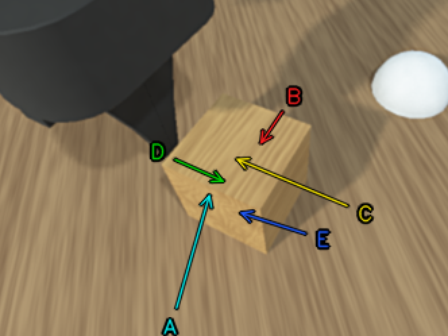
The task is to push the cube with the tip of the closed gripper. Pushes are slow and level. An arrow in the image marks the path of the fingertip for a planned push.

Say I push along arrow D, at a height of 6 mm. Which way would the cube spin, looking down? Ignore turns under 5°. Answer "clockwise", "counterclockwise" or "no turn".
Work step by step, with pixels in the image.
The push goes from [174, 159] to [222, 181].
In the image, it goes mostly right.
The center of mass is at [244, 173]. Projected to the push's height, it's at [248, 192].
The push's line passes through the center of mass.
Pushing right, through the center of mass, slides it with almost no turn.
Answer: no turn
